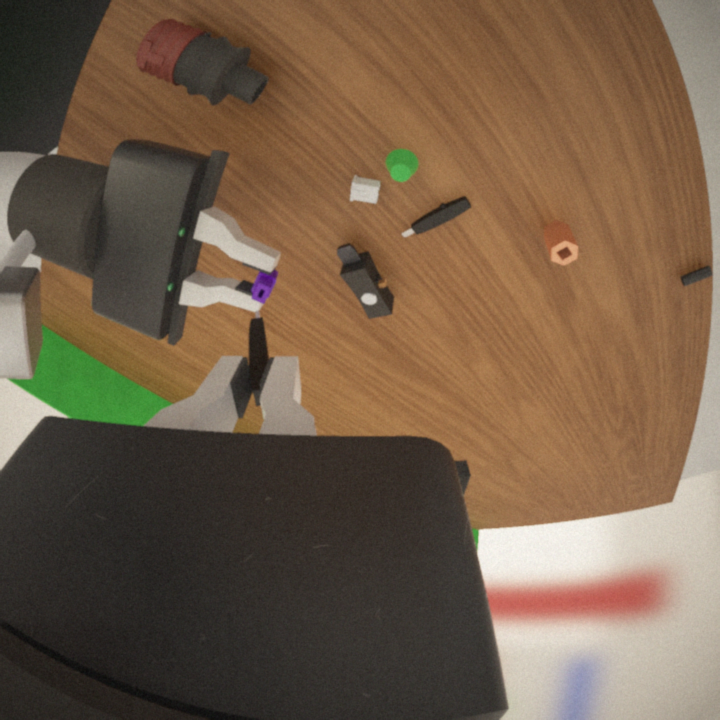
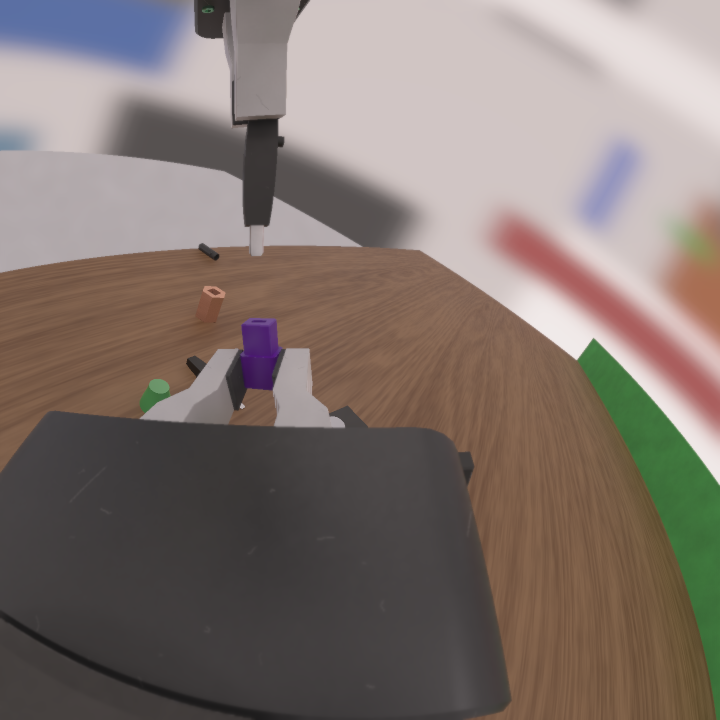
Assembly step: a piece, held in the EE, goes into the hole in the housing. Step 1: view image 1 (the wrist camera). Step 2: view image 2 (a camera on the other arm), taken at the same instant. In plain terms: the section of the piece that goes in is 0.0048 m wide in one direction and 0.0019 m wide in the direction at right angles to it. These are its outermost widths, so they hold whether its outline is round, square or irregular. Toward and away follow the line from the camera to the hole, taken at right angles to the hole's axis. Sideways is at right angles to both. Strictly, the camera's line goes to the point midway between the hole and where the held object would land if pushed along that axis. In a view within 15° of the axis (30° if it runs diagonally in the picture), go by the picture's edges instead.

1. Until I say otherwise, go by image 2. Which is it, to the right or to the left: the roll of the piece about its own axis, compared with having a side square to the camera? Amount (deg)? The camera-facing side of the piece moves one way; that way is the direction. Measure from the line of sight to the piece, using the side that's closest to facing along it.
Hard to tell from this view: probably between 22° left and 12° right. A closer look or another angle would help.
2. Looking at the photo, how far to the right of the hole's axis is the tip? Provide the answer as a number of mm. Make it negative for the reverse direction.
0
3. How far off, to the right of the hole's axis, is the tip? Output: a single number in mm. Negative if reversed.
0
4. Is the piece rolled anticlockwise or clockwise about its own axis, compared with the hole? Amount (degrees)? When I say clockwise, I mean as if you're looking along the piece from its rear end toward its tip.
anticlockwise, 29°
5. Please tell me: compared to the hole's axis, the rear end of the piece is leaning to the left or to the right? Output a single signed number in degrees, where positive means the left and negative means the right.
-3
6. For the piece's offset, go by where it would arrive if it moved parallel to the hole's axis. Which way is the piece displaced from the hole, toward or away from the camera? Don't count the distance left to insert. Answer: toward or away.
away
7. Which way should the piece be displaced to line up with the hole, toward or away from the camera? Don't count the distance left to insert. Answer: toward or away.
toward
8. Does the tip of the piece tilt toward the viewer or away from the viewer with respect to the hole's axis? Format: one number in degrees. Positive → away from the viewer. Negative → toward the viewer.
-8
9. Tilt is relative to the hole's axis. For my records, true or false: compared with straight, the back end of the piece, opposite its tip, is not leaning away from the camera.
False
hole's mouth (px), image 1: (261,293)
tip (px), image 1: (257,313)
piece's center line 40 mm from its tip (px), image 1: (259,365)
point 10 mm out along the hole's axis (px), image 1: (258,301)
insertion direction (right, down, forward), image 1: [-0.11, -0.56, 0.82]
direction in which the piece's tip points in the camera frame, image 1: [-0.25, -0.61, 0.75]
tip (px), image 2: (256,256)
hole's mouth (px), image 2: (258,321)
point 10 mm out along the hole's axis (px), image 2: (256,293)
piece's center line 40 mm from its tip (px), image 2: (260,142)
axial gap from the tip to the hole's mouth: 23 mm
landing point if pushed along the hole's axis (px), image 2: (260,320)
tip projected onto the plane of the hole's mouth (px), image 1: (263,294)
